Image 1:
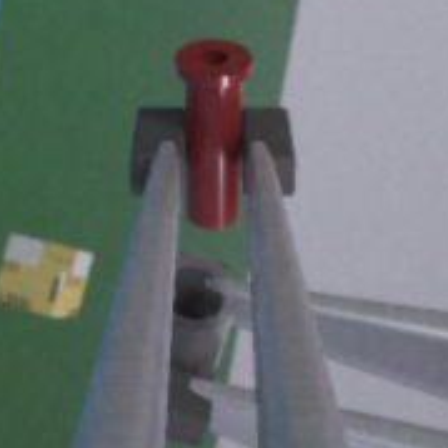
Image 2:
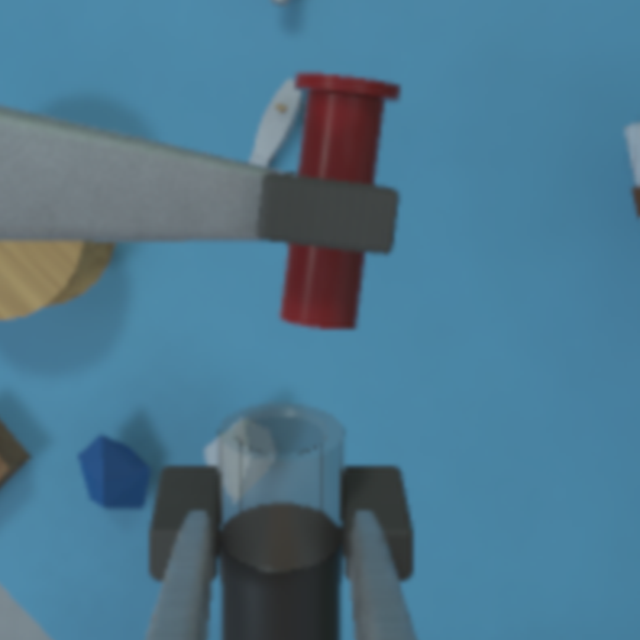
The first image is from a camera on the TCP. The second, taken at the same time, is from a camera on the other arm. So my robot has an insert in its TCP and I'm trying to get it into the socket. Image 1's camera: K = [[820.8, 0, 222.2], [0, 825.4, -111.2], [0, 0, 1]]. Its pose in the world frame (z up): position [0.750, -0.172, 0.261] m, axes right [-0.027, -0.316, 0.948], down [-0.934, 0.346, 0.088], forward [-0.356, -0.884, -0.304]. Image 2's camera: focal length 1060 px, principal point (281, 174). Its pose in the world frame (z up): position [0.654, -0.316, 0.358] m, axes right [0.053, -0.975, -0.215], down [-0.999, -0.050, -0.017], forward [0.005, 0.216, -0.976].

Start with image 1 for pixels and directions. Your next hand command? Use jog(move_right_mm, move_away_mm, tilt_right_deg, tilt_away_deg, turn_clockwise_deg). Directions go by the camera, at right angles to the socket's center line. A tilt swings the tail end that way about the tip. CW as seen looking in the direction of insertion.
jog(0.3, -5.0, 12, -6, 0)
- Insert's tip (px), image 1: (212, 211)
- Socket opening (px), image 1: (193, 289)
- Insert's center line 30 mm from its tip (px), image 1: (213, 72)
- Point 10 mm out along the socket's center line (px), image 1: (203, 253)
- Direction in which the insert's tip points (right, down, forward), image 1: [-0.01, 0.96, 0.29]
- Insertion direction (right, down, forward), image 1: [-0.20, 0.89, 0.42]
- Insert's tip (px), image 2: (318, 322)
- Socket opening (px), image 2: (281, 430)
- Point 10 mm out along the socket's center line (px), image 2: (281, 363)
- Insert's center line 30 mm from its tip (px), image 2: (345, 102)
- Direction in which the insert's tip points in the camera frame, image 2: [-0.12, 0.99, 0.02]
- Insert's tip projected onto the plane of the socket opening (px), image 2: (317, 430)
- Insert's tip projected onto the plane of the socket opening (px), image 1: (197, 268)
